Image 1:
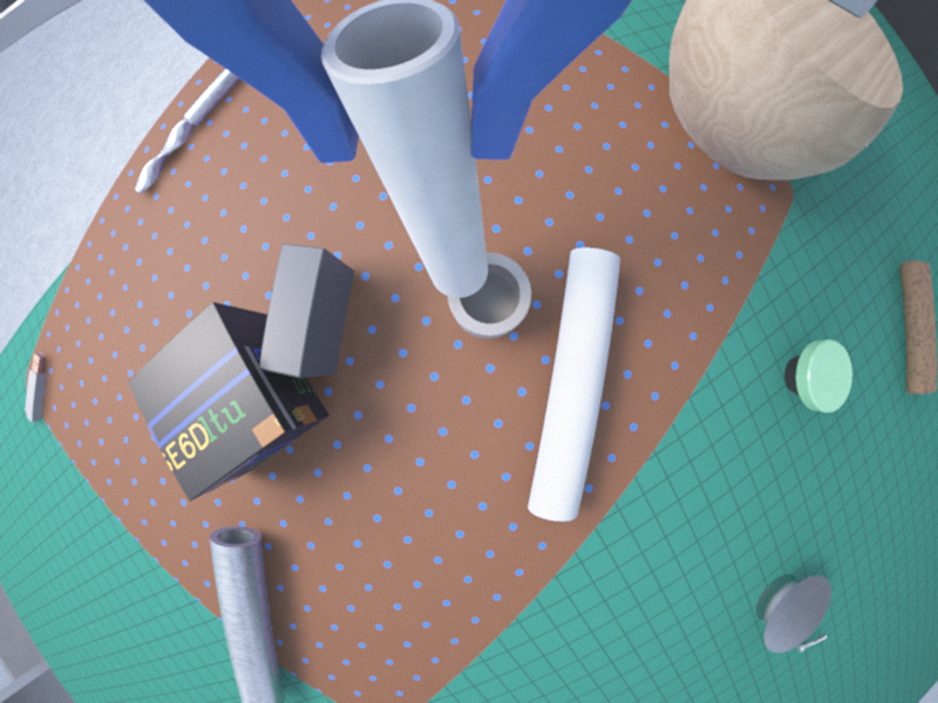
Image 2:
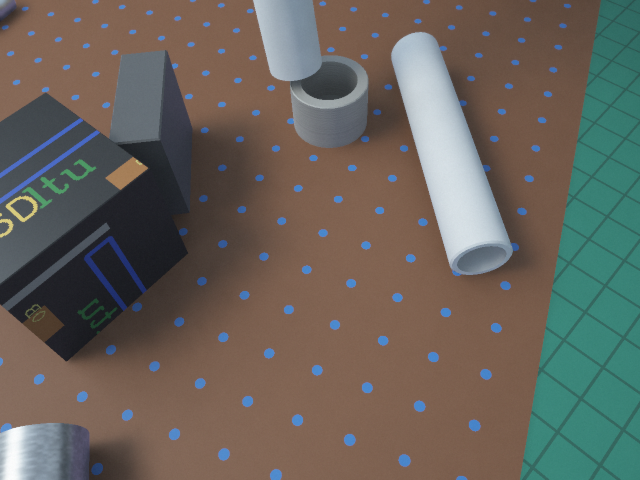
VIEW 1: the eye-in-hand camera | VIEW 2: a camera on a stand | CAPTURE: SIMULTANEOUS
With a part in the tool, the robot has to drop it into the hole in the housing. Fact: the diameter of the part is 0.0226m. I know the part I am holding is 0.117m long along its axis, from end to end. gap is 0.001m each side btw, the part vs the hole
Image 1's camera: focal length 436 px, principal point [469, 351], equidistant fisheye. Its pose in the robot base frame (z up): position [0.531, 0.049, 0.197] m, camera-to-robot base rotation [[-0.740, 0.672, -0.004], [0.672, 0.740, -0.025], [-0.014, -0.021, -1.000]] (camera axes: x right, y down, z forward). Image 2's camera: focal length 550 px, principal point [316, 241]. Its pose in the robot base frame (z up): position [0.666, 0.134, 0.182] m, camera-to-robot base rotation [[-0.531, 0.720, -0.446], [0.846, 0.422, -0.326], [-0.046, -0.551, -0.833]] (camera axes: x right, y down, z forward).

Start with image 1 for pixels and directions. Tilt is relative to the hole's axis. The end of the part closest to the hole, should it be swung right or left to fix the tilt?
It should be swung left.

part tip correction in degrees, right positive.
-3.6

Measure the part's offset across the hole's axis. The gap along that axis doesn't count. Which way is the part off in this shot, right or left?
It's off to the left.

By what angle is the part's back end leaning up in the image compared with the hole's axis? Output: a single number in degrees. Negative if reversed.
7.8

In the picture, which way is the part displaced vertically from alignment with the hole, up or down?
Up

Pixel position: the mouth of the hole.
[489, 293]

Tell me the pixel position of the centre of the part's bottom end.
[459, 270]

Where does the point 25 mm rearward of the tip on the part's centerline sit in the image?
[452, 246]

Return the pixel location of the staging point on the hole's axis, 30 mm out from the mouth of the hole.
[492, 279]

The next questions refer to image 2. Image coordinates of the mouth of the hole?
[329, 80]

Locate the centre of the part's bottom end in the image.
[295, 65]

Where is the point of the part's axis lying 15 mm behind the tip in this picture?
[289, 32]

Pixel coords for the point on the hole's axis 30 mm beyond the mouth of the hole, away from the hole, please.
[326, 18]

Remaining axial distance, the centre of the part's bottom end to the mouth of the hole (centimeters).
0.4 cm

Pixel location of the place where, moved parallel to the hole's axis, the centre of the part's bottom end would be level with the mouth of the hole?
[296, 73]

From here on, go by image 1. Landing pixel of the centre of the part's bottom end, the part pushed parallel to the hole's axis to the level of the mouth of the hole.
[459, 272]

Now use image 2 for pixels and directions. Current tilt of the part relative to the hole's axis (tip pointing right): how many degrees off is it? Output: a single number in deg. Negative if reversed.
5.3
